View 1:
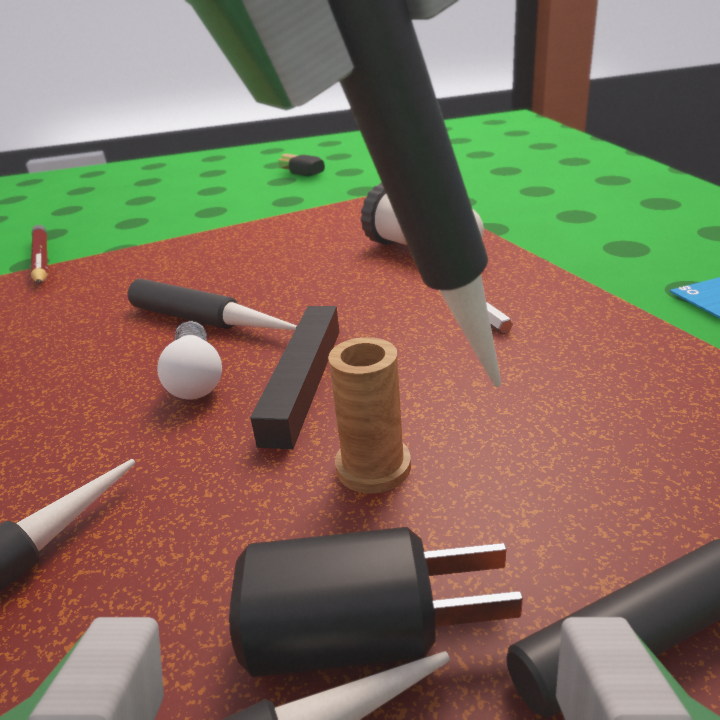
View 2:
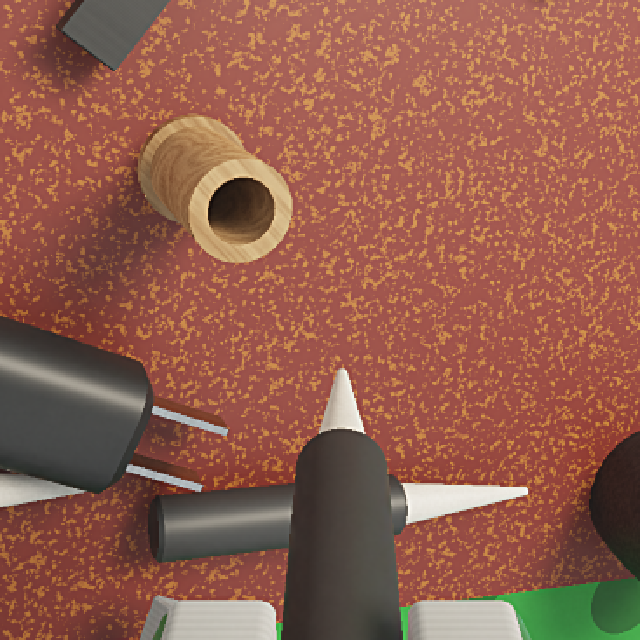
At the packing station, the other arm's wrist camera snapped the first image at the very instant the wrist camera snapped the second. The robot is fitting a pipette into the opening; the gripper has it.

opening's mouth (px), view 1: (362,354)
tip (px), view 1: (497,383)
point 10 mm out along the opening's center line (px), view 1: (359,320)
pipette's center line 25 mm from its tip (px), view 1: (468,305)
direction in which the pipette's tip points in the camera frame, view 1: [0.38, 0.68, 0.63]
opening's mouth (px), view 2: (241,211)
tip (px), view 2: (341,373)
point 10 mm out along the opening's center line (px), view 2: (258,225)
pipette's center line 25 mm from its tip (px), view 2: (341,437)
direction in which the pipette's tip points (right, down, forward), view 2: [0.00, -0.22, 0.98]
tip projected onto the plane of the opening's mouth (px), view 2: (340,372)
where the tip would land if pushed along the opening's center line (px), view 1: (497,385)
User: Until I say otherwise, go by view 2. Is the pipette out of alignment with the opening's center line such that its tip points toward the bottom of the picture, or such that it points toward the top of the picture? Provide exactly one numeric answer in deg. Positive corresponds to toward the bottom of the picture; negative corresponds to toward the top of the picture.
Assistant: 0
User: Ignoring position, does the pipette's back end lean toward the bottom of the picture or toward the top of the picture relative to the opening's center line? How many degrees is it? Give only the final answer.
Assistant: 0 degrees
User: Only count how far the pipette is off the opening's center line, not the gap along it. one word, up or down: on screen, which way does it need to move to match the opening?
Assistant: up
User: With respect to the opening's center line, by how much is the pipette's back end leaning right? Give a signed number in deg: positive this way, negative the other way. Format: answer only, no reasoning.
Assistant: -21
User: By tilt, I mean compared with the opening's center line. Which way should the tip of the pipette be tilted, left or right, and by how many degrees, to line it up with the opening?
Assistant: Left, 21 degrees
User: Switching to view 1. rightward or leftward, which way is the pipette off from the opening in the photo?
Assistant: rightward
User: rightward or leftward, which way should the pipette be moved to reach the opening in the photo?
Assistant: leftward
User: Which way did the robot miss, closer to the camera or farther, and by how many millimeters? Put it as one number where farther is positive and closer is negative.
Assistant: -16 mm
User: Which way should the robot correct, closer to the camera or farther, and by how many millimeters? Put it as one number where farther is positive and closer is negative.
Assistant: +16 mm
